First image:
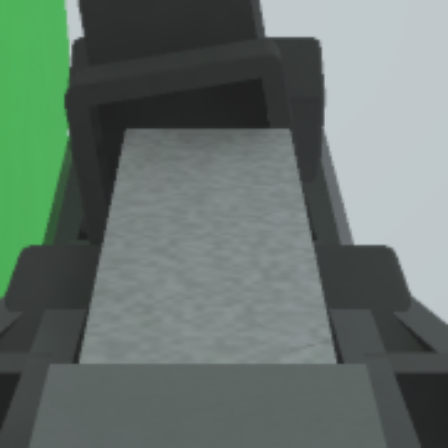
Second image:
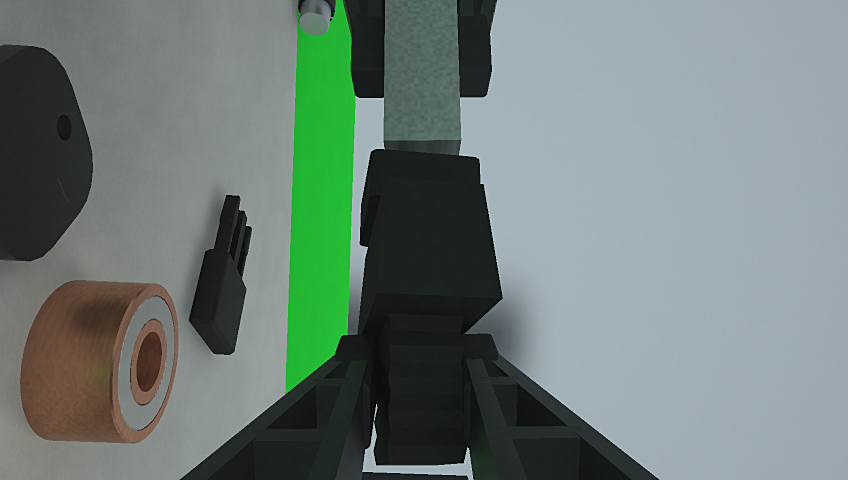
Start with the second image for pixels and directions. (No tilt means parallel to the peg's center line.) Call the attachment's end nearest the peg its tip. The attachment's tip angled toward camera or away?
away

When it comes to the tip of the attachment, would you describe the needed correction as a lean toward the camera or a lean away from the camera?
Toward

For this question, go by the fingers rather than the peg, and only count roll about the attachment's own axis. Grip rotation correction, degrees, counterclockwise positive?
+9°

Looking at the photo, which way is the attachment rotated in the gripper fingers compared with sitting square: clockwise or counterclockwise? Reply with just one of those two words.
clockwise

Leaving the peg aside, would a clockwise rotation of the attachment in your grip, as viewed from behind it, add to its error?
Yes

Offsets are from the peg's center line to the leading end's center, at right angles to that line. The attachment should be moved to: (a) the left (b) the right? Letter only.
b

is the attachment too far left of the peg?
yes

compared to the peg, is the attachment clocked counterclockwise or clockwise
clockwise

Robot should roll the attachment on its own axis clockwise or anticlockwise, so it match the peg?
anticlockwise

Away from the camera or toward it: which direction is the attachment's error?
Away from the camera.

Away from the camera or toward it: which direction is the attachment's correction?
Toward the camera.

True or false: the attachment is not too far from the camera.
False
